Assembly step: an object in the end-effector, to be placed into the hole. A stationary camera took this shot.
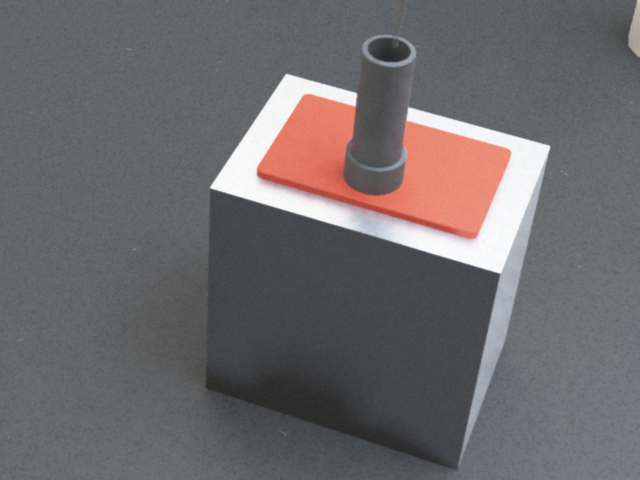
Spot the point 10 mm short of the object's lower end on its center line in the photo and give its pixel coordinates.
(397, 24)
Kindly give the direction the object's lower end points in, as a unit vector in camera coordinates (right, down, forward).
[-0.07, 0.74, 0.67]
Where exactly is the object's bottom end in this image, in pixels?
(394, 46)
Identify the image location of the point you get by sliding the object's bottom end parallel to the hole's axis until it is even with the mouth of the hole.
(393, 56)
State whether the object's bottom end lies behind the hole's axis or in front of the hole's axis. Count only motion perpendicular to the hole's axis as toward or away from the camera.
in front
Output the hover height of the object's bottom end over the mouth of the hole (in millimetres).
4
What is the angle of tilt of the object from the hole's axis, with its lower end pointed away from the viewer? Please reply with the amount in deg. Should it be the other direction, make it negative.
0
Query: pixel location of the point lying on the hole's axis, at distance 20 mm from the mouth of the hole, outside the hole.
(394, 4)
